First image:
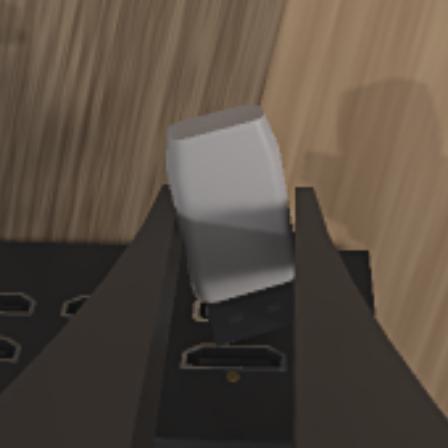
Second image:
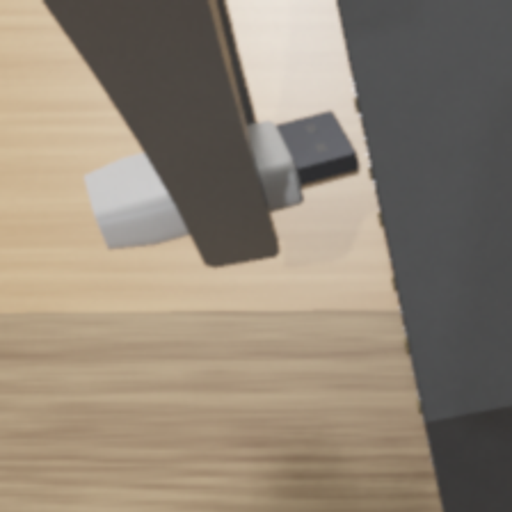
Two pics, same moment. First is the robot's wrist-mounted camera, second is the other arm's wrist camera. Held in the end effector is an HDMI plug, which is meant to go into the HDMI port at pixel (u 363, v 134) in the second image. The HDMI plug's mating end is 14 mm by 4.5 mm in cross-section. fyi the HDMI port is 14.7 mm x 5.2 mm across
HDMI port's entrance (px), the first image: (234, 357)
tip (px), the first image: (255, 327)
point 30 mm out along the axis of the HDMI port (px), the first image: (234, 187)
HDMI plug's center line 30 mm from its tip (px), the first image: (223, 162)
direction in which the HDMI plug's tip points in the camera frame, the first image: [0.15, 0.88, 0.44]
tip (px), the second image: (348, 144)
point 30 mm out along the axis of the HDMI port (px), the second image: (150, 169)
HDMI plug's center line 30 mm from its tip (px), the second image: (144, 199)
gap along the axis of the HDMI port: 2.5 mm
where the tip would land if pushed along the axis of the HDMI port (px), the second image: (364, 141)
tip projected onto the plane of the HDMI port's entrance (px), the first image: (255, 340)

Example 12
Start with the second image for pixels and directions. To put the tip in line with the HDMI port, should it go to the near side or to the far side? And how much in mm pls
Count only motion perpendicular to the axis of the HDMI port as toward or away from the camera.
near side, 5.5 mm

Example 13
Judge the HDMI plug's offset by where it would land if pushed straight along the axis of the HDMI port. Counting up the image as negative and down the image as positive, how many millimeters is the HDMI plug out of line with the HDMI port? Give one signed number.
+1.1 mm

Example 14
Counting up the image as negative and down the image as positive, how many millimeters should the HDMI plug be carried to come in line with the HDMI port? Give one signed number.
-1.1 mm

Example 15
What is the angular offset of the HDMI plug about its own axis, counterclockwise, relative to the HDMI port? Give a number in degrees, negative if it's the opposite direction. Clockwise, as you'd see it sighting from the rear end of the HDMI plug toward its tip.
17

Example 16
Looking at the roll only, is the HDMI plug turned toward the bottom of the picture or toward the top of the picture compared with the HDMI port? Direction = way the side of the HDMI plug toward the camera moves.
up

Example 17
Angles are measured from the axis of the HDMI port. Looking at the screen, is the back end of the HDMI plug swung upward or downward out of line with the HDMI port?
downward

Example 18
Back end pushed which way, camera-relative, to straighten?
Away from the camera.

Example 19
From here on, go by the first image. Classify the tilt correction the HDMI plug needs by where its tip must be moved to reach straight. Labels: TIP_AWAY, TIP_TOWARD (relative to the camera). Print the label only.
TIP_TOWARD

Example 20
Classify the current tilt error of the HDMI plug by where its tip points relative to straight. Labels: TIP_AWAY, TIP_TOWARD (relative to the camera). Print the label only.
TIP_AWAY

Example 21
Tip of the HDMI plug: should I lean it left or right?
Left.

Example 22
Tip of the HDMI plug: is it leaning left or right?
Right.
